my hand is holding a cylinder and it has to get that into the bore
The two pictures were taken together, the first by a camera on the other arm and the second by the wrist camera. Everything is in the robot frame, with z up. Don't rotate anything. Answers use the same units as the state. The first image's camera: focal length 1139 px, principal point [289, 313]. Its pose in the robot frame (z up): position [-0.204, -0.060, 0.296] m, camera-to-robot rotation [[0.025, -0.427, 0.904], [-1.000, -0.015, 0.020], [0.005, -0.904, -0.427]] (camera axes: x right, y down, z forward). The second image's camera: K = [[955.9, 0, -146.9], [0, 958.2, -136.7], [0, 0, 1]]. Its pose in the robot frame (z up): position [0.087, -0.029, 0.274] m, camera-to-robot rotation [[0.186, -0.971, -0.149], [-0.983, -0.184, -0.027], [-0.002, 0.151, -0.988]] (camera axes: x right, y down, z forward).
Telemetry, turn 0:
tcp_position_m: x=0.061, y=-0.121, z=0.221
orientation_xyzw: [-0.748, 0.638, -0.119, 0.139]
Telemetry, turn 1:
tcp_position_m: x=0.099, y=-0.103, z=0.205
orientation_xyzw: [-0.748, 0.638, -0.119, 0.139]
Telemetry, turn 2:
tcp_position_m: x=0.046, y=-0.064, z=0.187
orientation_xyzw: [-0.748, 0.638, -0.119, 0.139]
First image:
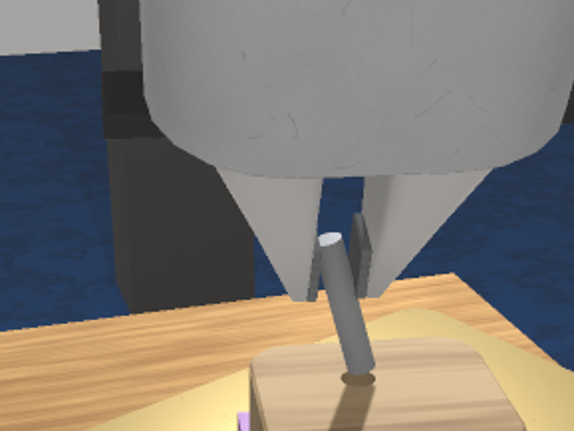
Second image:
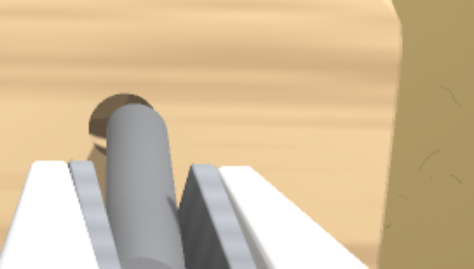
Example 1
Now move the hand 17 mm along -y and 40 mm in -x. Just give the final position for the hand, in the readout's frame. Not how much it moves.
x=0.006, y=-0.081, z=0.187
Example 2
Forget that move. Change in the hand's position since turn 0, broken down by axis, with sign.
x=-0.015, y=0.057, z=-0.034
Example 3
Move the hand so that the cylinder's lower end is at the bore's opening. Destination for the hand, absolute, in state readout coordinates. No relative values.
x=0.045, y=-0.063, z=0.184
